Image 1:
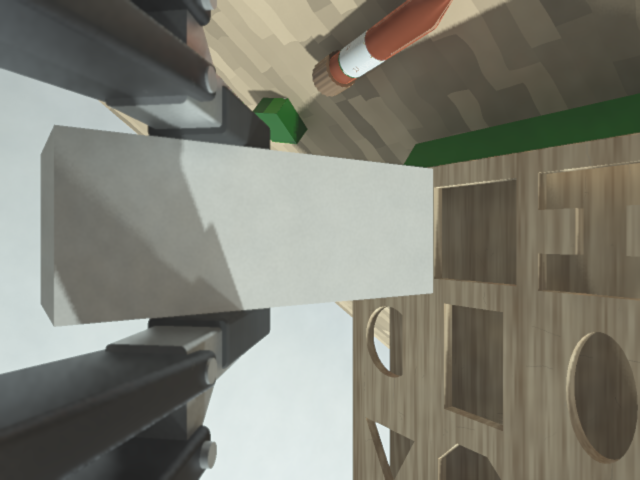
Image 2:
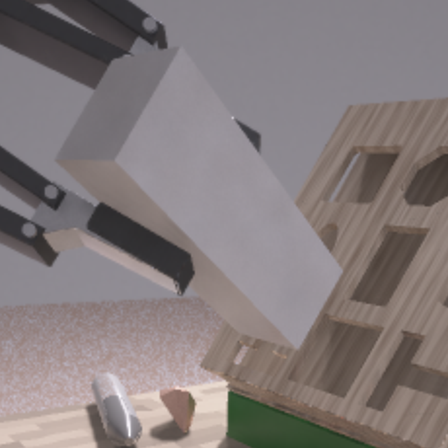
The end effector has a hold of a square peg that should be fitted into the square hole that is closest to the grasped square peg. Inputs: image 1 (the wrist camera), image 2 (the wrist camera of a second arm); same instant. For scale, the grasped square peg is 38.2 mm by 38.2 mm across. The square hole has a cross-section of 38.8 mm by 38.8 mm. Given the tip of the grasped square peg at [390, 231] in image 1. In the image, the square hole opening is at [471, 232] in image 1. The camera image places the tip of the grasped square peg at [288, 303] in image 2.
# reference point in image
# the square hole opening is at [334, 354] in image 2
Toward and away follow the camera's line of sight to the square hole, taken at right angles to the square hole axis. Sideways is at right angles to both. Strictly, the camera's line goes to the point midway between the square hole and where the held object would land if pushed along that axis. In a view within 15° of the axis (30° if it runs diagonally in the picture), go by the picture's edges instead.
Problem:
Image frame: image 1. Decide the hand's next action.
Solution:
It's lined up and straight, so guide it straight in.

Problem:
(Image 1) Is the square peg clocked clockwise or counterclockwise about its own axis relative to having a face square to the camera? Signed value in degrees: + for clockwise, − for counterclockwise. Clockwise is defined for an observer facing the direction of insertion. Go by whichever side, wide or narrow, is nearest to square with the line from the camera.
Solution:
-1.1
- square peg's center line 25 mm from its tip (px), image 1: [330, 231]
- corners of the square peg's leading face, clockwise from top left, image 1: [356, 181], [432, 168], [432, 293], [356, 283]
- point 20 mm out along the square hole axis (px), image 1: [436, 232]
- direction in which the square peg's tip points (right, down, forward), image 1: [0.83, 0.00, 0.55]
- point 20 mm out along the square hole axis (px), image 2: [314, 331]
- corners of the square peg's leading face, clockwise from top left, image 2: [280, 260], [343, 270], [298, 350], [238, 333]
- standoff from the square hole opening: 42.4 mm
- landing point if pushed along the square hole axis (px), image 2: [334, 354]
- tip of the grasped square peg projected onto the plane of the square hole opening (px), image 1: [471, 232]
